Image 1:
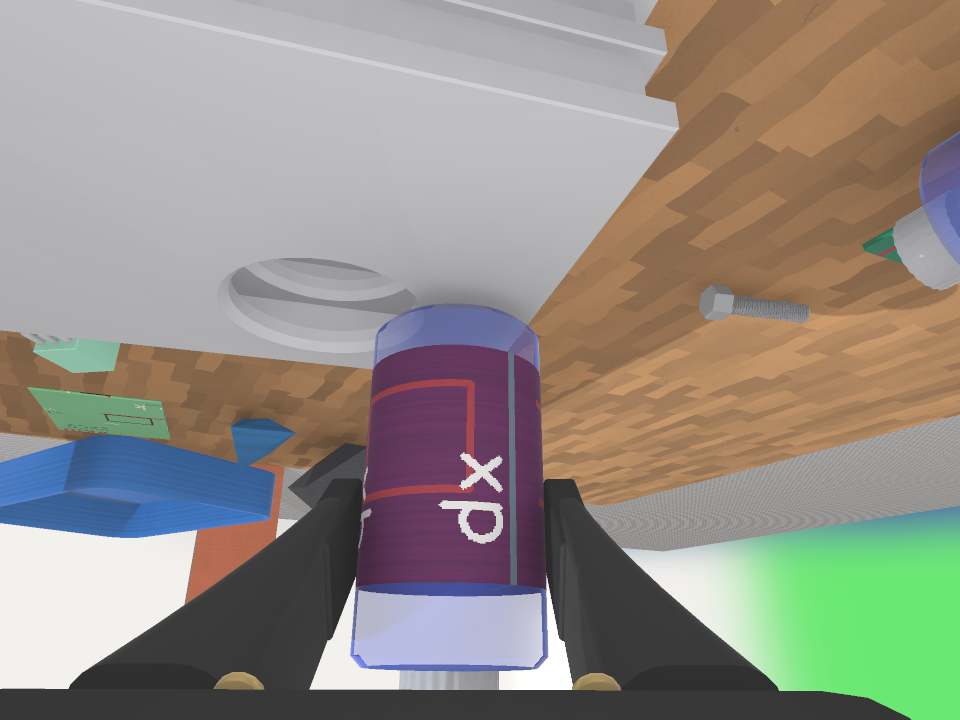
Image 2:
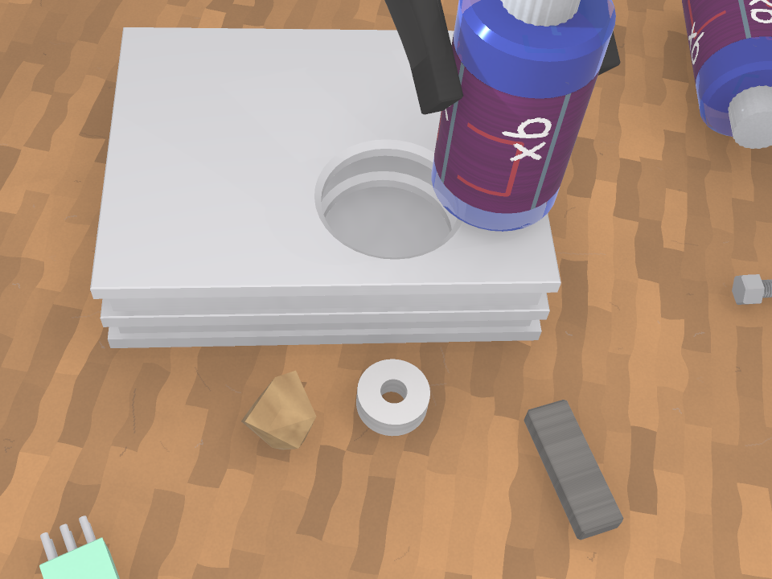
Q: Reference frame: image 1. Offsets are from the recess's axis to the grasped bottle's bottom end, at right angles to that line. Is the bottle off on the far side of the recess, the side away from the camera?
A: Yes

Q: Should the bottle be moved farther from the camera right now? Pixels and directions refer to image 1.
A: No

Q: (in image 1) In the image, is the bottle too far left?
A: No

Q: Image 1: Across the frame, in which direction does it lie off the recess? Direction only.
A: right
